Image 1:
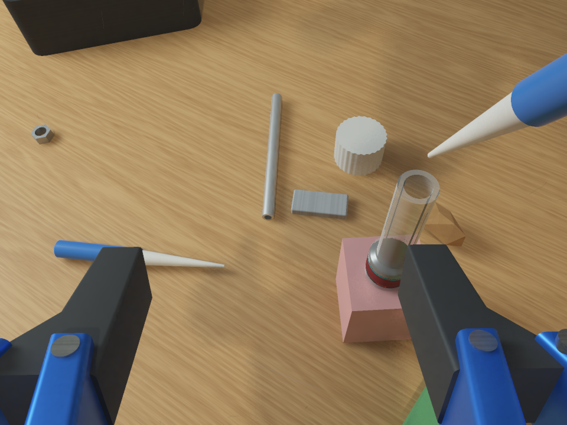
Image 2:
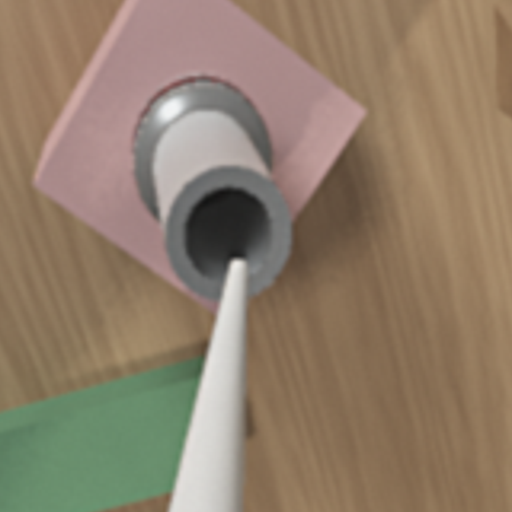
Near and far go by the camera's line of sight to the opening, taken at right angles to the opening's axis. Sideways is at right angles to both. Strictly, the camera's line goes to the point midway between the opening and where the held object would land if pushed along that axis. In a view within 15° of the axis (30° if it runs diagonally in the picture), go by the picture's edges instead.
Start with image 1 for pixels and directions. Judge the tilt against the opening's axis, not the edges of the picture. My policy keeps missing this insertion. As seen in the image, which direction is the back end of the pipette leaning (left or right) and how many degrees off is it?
Right, 18.5 degrees
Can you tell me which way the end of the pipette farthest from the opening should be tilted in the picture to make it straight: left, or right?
Left
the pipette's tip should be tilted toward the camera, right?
yes
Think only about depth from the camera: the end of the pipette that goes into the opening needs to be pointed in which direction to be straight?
Toward the camera
